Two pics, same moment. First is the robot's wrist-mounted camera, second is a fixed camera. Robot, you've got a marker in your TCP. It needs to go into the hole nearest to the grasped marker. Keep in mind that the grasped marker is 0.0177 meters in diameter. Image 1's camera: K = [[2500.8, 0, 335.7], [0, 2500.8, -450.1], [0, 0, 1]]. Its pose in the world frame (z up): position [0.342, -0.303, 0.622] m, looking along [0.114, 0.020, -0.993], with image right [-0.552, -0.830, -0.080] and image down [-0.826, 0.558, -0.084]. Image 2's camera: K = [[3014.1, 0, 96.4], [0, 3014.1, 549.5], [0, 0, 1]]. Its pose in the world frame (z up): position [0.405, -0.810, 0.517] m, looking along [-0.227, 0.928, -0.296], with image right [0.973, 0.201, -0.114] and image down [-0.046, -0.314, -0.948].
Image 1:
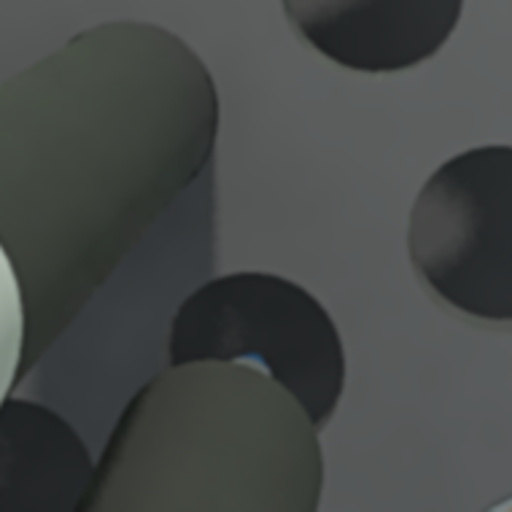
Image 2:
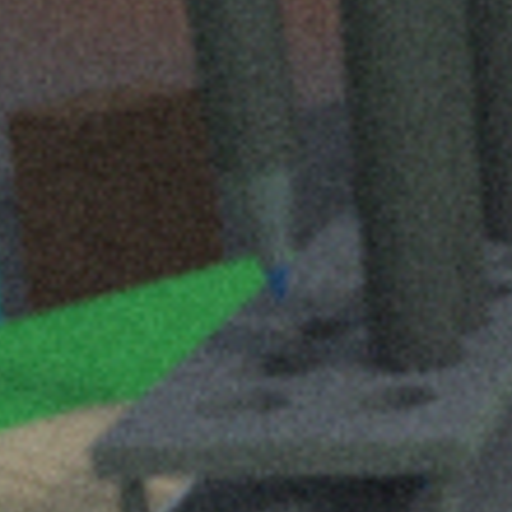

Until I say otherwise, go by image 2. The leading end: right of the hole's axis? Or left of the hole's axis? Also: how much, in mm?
right, 1 mm

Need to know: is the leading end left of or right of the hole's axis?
right

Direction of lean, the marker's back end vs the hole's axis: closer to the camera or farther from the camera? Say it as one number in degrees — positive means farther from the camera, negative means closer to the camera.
+3

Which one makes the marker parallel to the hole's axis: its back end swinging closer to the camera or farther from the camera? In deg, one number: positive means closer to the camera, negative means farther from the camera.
+3

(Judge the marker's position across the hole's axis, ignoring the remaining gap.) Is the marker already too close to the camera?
Yes

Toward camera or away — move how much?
4 mm away from the camera.

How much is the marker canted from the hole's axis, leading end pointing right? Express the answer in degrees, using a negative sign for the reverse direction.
+3

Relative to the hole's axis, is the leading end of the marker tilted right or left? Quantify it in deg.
right, 3°

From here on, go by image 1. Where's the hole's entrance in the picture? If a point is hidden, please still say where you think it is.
(252, 366)

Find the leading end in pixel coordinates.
(253, 363)

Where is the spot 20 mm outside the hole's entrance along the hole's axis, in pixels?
(226, 420)

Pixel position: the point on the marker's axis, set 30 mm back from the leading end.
(209, 484)

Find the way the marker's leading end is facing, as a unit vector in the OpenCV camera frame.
[0.08, 0.00, 1.00]

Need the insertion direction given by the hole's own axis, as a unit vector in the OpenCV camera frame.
[0.08, 0.08, 0.99]

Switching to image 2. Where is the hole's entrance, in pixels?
(279, 365)

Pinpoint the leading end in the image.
(280, 300)

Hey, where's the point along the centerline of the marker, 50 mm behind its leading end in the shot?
(239, 41)

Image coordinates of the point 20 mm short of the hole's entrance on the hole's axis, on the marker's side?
(269, 265)

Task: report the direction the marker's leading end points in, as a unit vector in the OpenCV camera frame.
[0.17, 0.96, 0.23]

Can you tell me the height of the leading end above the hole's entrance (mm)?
14 mm

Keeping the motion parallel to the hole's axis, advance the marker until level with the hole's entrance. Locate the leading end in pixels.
(286, 369)

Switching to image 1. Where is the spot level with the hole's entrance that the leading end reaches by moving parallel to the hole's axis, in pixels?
(269, 329)

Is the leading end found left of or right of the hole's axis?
right

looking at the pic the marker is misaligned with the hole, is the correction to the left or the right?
to the left
